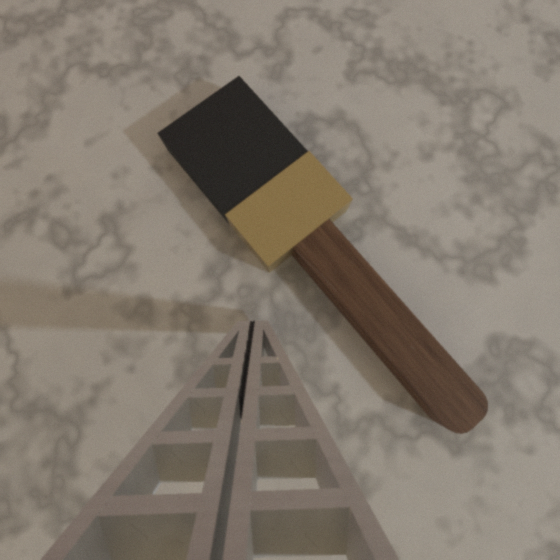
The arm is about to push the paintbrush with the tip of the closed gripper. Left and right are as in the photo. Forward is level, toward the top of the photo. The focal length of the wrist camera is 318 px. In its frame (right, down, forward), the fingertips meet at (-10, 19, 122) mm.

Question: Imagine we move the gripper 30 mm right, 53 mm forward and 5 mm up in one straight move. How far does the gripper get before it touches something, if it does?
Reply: About 24 mm

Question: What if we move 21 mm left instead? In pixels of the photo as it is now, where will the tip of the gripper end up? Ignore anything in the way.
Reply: (198, 329)
